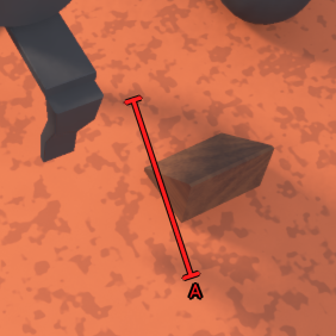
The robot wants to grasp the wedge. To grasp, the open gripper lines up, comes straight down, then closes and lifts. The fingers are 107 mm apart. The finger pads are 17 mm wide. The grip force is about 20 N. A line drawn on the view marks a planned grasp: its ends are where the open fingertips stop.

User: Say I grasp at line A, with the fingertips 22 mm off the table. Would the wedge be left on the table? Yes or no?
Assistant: Yes
